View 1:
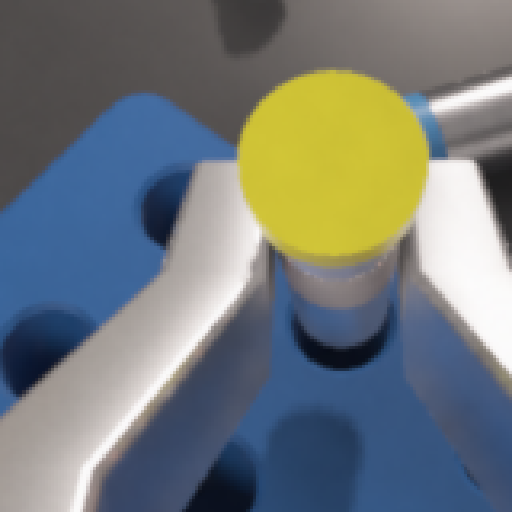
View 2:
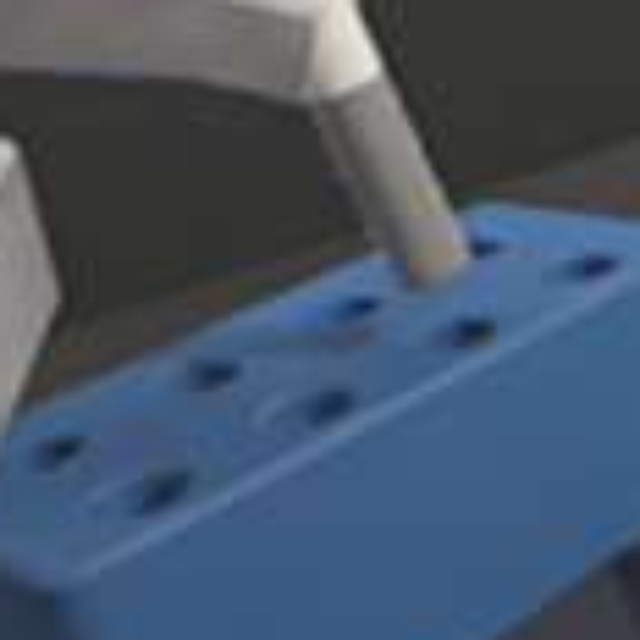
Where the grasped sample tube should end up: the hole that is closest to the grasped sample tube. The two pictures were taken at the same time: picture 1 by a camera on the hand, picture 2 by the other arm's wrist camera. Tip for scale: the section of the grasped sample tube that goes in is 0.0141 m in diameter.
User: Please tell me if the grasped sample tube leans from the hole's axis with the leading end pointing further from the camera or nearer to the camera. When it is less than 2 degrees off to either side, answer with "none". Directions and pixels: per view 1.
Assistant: Further
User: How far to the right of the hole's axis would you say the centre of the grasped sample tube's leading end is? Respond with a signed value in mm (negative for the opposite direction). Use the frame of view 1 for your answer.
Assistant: 0
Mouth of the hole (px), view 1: (340, 321)
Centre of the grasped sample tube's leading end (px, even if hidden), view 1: (341, 301)
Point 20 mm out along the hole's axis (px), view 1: (341, 270)
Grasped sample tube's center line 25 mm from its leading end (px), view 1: (339, 270)
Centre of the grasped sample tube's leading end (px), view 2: (435, 277)
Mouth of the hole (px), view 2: (451, 331)
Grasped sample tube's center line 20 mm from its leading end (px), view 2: (387, 177)
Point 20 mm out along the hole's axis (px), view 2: (429, 227)
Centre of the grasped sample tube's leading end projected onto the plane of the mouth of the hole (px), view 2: (447, 332)
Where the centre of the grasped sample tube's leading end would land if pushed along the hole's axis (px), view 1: (340, 327)
